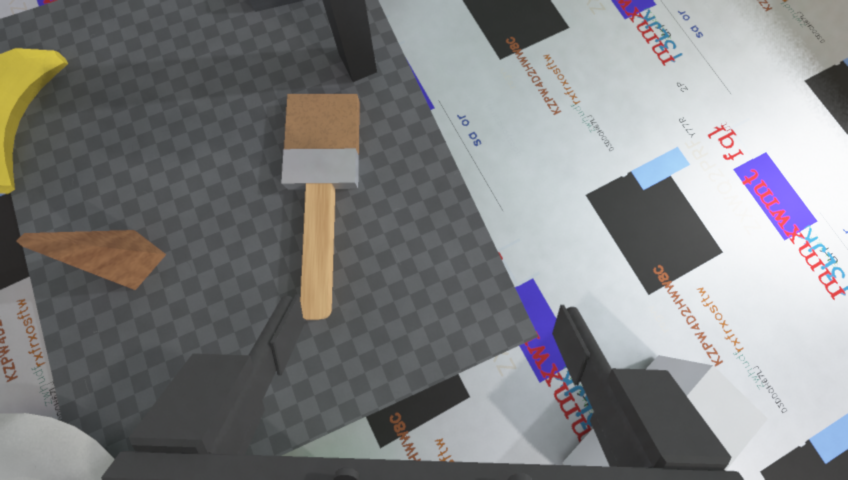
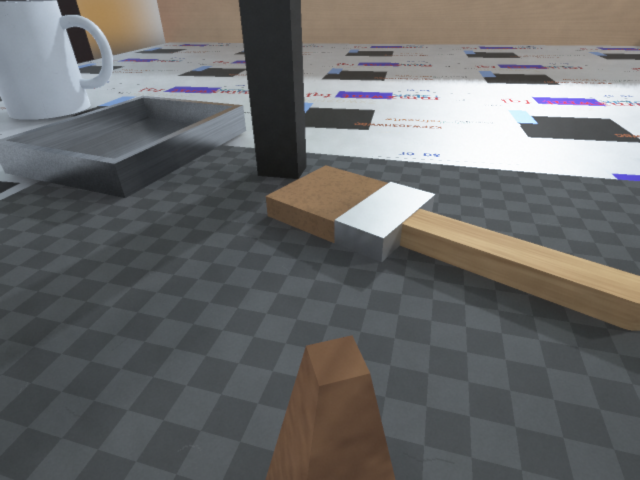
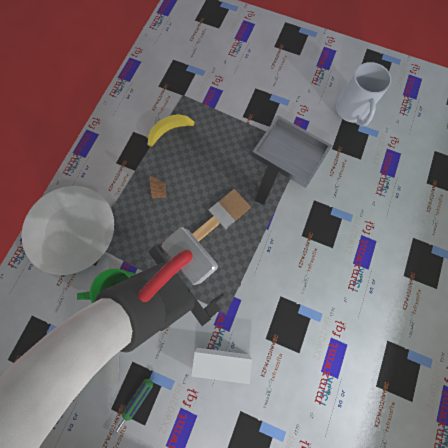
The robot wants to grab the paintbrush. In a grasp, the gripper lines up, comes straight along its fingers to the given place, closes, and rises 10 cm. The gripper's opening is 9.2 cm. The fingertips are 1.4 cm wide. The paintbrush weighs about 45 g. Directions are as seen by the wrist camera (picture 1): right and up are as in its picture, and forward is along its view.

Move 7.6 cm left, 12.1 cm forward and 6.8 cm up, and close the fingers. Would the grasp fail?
Yes
